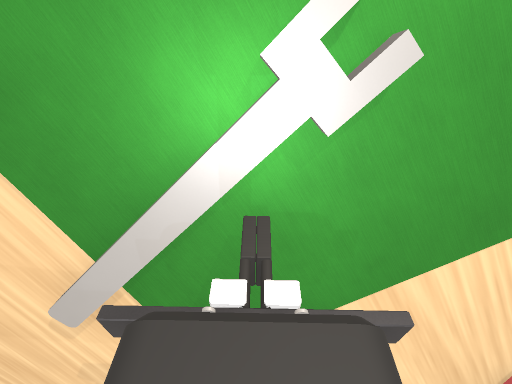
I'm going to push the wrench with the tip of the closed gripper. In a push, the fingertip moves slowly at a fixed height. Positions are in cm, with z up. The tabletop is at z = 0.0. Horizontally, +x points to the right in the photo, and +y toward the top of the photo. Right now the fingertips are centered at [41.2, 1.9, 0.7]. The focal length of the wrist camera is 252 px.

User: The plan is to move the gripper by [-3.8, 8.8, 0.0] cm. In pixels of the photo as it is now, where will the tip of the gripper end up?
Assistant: [167, 55]

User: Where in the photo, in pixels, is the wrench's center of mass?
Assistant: [198, 187]

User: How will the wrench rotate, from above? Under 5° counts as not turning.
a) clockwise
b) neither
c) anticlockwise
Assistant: c
